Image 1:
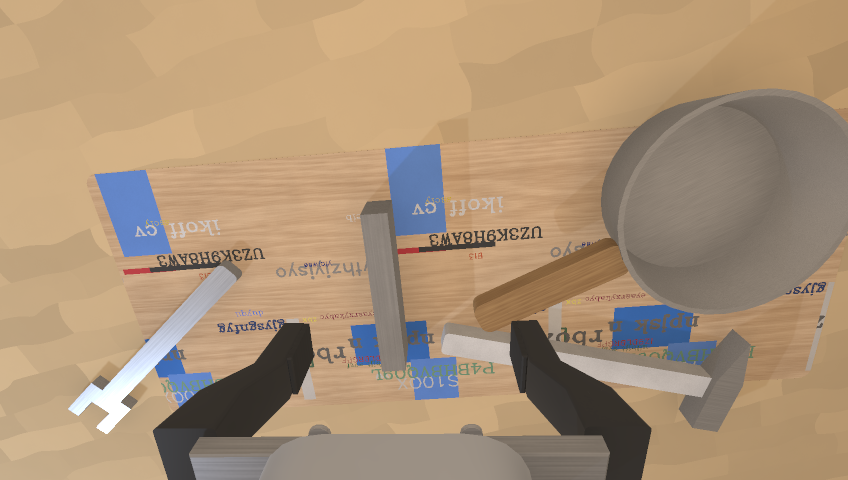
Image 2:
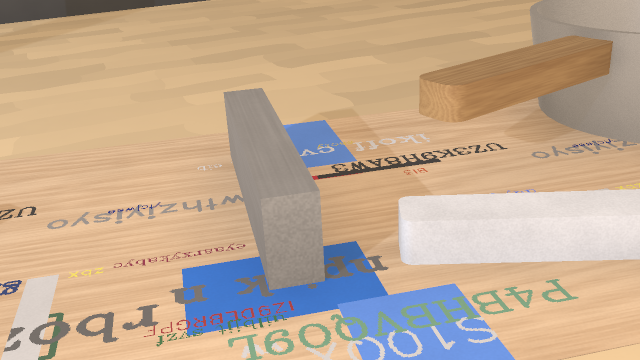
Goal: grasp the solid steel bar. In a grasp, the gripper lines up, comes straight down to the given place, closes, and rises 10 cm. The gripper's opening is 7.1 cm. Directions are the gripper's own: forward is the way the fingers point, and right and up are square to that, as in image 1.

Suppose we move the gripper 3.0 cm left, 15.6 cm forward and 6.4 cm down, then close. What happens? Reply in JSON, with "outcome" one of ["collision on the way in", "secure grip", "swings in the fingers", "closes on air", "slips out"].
{"outcome": "secure grip"}
